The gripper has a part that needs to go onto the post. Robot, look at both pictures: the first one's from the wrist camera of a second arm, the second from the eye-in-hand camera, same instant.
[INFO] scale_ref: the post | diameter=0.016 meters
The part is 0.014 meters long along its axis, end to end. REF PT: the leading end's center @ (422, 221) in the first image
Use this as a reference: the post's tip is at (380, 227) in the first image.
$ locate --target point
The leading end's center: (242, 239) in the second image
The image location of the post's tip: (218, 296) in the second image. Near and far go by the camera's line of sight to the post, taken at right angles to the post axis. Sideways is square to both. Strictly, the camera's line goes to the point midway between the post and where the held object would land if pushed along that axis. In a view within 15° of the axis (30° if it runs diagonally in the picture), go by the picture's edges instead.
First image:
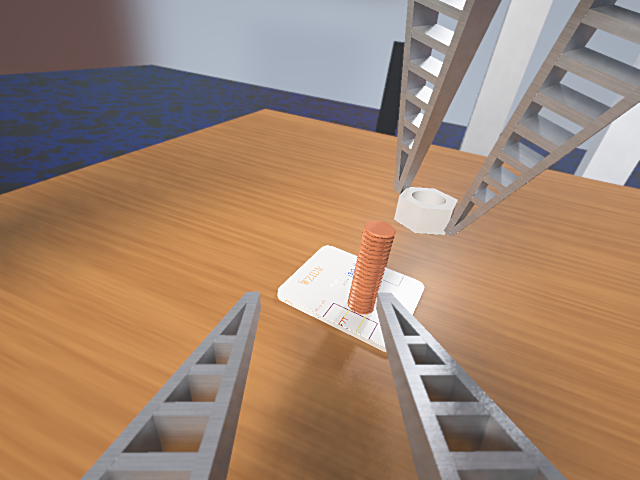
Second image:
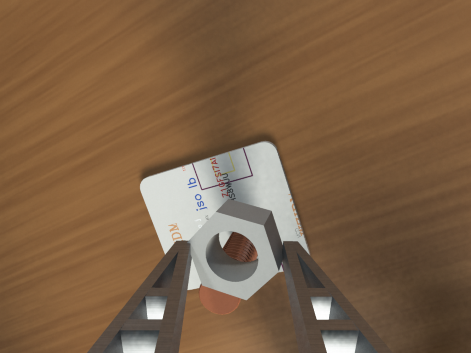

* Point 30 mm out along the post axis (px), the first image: (394, 169)
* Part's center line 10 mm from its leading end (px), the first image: (427, 204)
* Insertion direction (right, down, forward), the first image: [-0.12, 0.85, 0.52]
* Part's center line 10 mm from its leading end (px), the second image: (234, 251)
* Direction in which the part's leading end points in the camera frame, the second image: [0.26, -0.24, 0.94]
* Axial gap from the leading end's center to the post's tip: 0.7 mm
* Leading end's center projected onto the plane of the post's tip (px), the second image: (242, 238)
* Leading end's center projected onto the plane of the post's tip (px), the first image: (421, 223)

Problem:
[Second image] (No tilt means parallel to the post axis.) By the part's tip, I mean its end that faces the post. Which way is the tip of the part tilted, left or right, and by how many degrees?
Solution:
Right, 2 degrees

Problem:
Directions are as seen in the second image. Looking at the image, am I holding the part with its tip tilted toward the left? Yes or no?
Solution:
No

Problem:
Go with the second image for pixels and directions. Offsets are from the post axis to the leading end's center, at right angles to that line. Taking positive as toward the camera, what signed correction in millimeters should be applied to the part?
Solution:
-25.0 mm

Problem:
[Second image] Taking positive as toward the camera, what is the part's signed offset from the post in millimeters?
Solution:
+25.0 mm

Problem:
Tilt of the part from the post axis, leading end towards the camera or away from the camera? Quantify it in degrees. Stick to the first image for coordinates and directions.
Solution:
1° towards

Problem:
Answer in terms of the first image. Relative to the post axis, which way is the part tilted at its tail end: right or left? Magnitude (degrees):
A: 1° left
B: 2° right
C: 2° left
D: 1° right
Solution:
C
